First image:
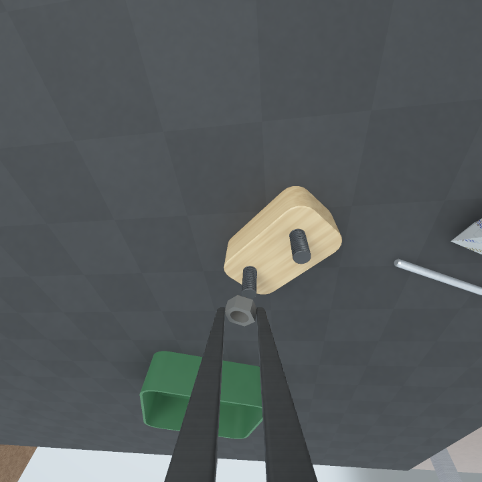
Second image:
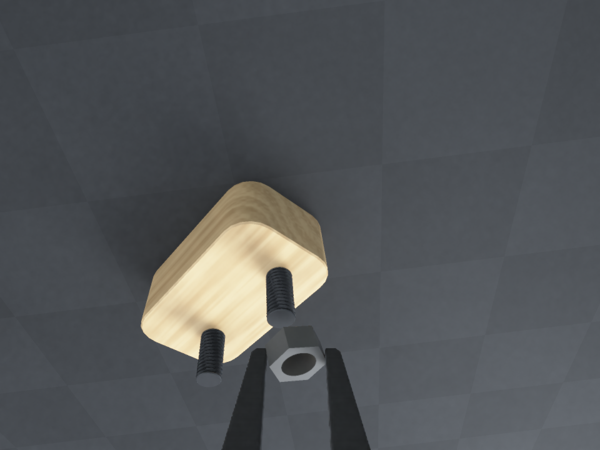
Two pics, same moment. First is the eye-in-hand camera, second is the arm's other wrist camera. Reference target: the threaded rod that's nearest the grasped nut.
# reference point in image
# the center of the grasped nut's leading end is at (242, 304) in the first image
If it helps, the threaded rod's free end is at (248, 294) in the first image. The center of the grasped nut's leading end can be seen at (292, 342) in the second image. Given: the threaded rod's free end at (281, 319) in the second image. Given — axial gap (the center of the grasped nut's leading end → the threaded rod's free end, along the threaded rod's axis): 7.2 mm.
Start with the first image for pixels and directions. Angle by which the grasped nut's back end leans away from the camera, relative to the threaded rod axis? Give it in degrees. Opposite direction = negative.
1
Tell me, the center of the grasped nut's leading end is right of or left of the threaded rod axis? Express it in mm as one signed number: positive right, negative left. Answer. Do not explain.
-2.7
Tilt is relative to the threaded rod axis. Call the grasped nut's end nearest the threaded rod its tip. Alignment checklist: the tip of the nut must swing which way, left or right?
left
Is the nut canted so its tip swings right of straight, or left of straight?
Right
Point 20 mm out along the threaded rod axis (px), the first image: (247, 330)
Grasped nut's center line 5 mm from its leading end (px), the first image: (240, 313)
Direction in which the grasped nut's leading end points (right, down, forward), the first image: [0.22, -0.61, 0.76]
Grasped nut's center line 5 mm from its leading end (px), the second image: (297, 358)
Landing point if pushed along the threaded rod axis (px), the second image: (291, 320)
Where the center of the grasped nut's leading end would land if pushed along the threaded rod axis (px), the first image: (243, 292)
